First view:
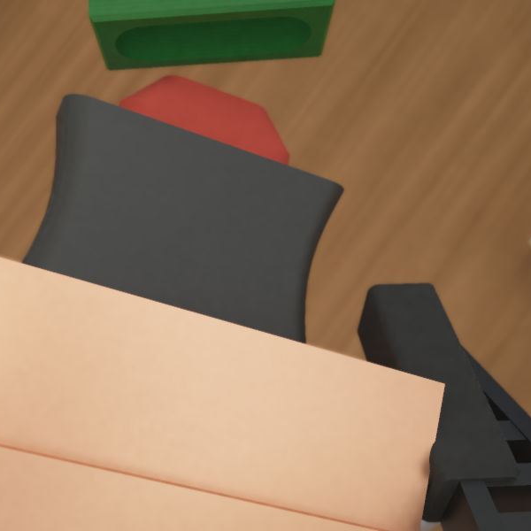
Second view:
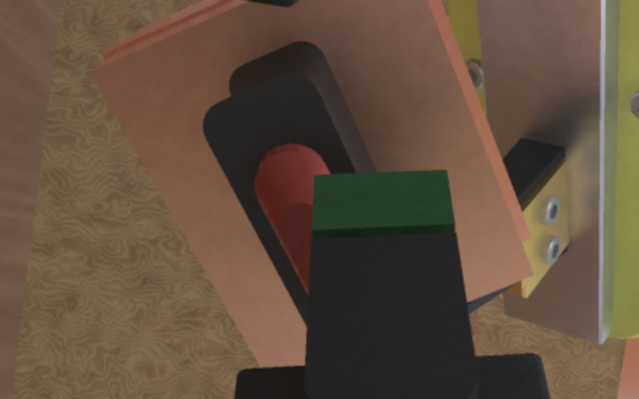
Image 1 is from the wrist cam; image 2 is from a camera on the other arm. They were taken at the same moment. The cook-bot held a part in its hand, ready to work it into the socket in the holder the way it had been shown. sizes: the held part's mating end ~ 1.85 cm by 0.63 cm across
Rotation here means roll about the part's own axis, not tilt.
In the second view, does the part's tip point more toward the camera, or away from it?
Toward
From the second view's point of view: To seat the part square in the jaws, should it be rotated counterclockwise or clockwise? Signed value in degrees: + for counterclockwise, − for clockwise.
-14
